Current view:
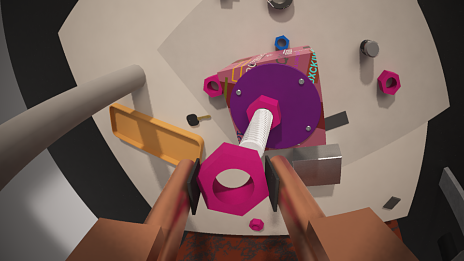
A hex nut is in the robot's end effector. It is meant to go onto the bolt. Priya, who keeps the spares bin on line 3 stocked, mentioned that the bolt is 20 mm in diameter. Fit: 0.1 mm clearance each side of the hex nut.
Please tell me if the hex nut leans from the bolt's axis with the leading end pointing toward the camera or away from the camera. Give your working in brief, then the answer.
Leading end at (232, 172)
10 mm back along its center line: (233, 180)
If it were straight, that would be at (227, 184)
The difference has a component of 4.5 px toward the camera
At about 1.29 px/mm, that's 4.5 / 1.29 = 3.5 mm
Its rear end leans asin(3.5 / 10) = 20° that way, so its leading end points away from the camera
Answer: Away
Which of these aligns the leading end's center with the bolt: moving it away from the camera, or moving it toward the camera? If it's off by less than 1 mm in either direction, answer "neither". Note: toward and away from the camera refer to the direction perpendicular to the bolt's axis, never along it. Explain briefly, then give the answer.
Leading end at (232, 172), bolt at (250, 151)
Gap along the axis ≈ 40.3 mm
Pushed straight on, it lands at (248, 135)
Its miss has a component of 14.1 px toward the camera
Scale that way ≈ 1.11 px/mm
Offset = 14.1 / 1.11 = 12.7 mm
Answer: Away
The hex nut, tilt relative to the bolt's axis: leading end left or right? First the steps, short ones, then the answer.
Leading end at (232, 172)
10 mm back along its center line: (233, 180)
If it were straight, that would be at (227, 184)
The difference has a component of 4.0 px right
At about 1.94 px/mm, that's 4.0 / 1.94 = 2.1 mm
Its rear end leans asin(2.1 / 10) = 12° that way, so its leading end points left
Answer: Left
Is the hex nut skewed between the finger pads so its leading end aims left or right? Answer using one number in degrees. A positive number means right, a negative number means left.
0
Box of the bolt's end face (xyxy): [238, 141, 262, 161]
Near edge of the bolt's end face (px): (254, 142)
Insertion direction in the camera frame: [0.29, -0.48, 0.83]
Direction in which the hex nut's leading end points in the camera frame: [-0.01, -0.24, 0.97]
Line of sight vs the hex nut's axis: 26°
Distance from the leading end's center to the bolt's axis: 13.8 mm
